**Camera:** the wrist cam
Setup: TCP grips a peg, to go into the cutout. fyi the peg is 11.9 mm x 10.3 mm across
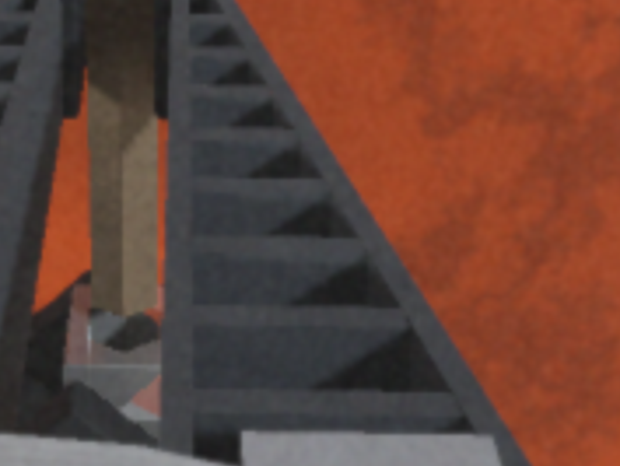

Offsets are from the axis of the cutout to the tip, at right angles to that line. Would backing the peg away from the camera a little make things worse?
Yes
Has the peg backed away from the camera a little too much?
Yes
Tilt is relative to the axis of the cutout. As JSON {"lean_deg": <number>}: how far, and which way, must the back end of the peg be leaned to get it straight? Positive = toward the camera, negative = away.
{"lean_deg": 2}
